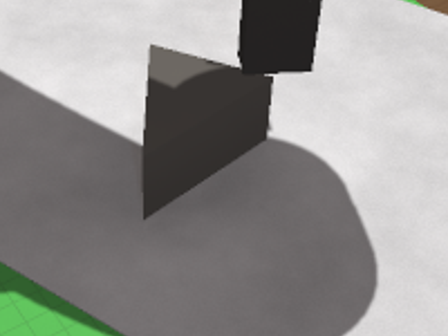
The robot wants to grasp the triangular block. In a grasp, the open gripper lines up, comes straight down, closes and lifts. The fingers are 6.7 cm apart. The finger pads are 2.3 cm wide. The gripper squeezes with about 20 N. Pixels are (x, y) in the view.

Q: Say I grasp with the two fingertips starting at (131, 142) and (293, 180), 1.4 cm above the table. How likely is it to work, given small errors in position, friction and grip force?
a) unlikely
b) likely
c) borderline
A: b
